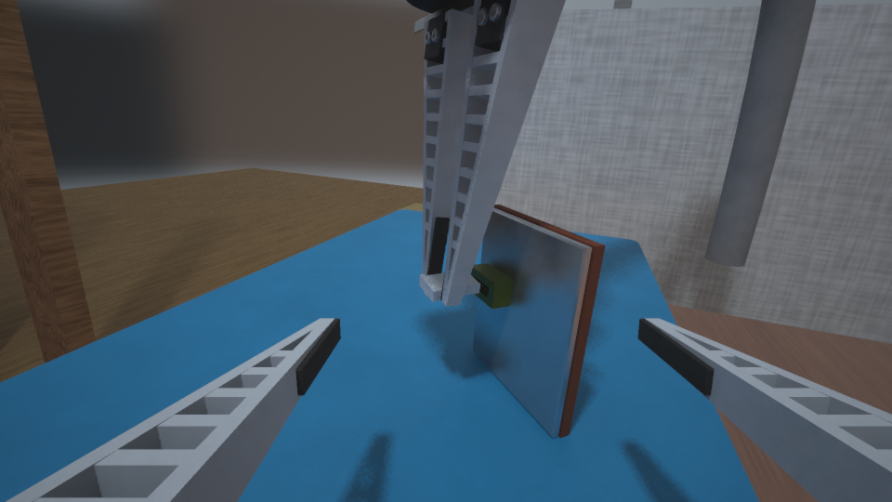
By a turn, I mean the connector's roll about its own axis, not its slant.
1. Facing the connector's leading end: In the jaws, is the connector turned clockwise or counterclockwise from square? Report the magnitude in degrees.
Counterclockwise, 5.7 deg
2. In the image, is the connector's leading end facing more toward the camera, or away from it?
Away
